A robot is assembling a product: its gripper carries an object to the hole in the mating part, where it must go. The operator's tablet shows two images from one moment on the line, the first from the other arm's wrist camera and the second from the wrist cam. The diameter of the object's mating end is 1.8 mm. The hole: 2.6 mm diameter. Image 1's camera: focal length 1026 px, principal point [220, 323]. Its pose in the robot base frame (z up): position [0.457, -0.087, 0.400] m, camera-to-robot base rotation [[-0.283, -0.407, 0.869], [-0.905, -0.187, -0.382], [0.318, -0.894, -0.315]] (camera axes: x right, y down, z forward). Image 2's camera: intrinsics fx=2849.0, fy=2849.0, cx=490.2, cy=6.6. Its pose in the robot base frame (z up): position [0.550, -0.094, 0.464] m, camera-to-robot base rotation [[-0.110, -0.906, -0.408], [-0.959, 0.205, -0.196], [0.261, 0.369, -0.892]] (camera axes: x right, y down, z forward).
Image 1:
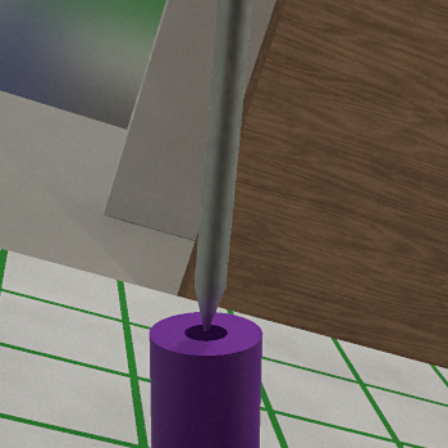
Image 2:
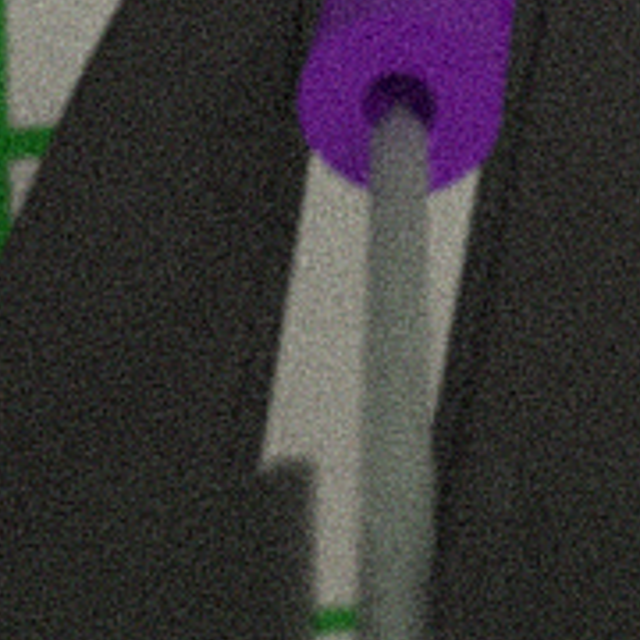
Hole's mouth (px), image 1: [205, 332]
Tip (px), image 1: [206, 330]
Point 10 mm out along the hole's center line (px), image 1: [206, 165]
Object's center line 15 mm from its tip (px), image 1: [229, 70]
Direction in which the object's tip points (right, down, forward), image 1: [-0.09, 0.93, 0.36]
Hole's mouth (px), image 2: [399, 107]
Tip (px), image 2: [399, 109]
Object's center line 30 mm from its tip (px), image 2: [393, 629]
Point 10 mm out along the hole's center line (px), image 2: [371, 242]
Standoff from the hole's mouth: 0 mm
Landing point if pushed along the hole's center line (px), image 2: [399, 107]
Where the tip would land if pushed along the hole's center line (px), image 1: [206, 332]

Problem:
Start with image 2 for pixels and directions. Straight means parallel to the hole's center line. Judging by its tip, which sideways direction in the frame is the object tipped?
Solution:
Left

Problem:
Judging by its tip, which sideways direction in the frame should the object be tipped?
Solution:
Right

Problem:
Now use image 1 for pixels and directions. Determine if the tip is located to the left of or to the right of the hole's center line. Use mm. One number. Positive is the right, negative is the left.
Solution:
0
